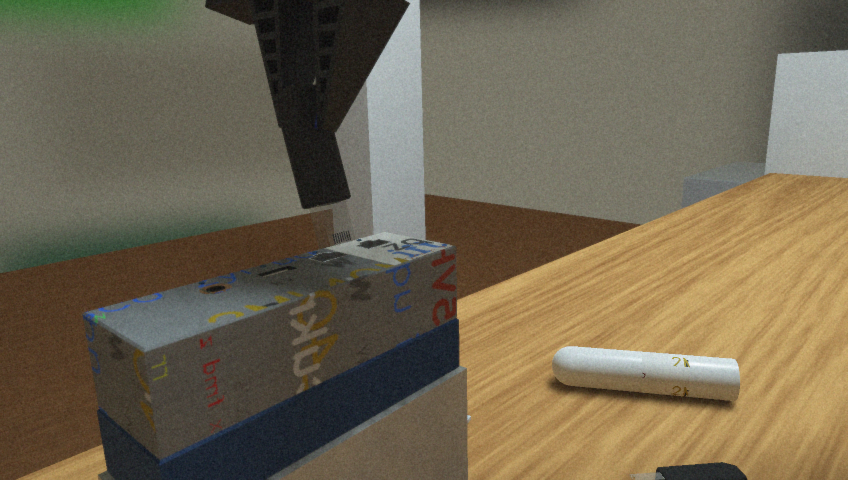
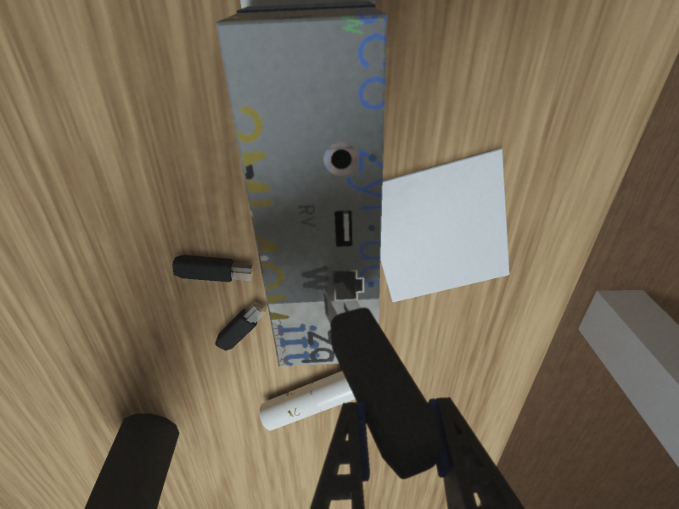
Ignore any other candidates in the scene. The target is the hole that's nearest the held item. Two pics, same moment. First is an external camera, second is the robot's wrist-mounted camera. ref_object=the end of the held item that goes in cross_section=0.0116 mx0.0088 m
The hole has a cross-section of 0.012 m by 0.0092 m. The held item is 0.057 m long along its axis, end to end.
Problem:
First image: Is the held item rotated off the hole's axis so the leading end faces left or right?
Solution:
right
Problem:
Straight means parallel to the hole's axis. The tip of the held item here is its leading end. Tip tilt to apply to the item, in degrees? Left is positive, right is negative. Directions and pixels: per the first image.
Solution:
+10.7°
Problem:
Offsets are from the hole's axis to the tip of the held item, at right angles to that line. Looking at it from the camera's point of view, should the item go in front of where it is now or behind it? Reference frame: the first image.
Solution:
behind
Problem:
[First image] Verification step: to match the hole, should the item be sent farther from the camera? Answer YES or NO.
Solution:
YES
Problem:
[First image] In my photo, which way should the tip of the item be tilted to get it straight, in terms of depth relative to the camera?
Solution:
Away from the camera
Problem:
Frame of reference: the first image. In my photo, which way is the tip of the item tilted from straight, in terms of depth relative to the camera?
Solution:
Toward the camera
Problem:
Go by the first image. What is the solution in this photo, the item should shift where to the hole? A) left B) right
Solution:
A
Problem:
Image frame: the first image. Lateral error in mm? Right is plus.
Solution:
3.2 mm
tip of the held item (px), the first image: x=337, y=244
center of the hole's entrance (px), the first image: x=329, y=256
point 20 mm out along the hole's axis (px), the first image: x=325, y=201
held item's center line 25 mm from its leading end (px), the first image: x=320, y=176
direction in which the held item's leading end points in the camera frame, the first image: [0.25, 0.97, 0.01]
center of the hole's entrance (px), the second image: x=345, y=285
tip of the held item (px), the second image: x=333, y=297
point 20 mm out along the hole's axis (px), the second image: x=348, y=329
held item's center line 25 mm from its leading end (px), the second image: x=363, y=353
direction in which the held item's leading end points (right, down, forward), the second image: [-0.34, -0.53, 0.77]
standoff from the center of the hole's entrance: 4.9 mm
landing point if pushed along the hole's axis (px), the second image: x=333, y=288
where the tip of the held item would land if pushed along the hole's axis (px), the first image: x=338, y=258
